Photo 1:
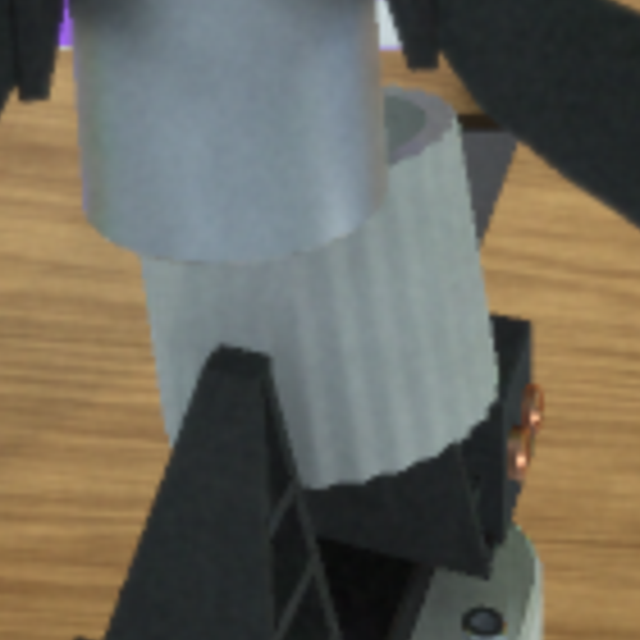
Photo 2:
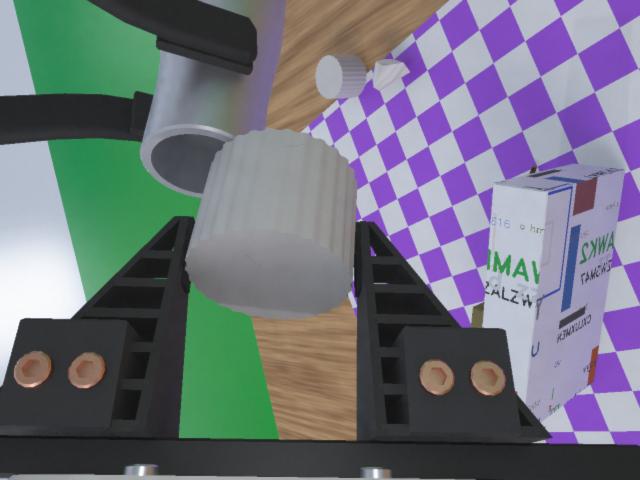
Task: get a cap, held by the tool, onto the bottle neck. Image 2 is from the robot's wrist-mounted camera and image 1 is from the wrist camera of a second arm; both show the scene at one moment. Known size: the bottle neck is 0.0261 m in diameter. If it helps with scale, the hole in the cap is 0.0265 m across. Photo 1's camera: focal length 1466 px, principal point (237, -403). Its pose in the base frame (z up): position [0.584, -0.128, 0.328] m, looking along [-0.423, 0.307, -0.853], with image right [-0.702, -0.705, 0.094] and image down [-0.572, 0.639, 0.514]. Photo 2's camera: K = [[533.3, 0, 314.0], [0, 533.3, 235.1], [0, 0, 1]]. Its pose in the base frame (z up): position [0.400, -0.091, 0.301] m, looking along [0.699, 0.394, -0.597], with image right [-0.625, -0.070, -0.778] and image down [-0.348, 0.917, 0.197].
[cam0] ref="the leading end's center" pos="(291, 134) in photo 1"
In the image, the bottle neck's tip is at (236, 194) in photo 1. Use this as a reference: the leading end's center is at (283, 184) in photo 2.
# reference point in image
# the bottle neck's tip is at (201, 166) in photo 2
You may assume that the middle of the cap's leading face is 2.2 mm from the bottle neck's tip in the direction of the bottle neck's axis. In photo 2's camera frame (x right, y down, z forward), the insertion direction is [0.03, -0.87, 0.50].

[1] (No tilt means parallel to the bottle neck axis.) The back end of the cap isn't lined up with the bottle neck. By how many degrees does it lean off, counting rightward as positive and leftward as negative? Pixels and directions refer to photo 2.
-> -4°

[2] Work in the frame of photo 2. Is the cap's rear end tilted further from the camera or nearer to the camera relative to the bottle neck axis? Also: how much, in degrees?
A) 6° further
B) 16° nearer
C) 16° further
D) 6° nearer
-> D

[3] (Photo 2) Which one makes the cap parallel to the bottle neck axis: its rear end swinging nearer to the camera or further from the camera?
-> further

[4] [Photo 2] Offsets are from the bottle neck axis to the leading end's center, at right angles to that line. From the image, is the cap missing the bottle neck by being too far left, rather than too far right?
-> No

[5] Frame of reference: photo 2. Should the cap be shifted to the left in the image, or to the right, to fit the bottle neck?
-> It should be shifted to the left.

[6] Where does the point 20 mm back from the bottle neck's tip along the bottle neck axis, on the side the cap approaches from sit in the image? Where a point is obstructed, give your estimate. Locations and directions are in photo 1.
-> (251, 424)

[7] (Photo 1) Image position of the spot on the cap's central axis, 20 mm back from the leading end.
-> (323, 344)

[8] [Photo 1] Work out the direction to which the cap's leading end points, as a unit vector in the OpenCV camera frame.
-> [-0.15, -0.99, 0.07]

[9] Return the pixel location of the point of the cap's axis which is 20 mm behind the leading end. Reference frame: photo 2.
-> (272, 259)

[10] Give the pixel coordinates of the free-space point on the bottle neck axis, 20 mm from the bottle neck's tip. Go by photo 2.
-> (186, 246)

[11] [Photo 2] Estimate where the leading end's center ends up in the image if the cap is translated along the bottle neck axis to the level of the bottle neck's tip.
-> (284, 176)

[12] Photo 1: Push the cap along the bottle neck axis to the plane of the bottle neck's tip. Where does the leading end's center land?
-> (289, 112)
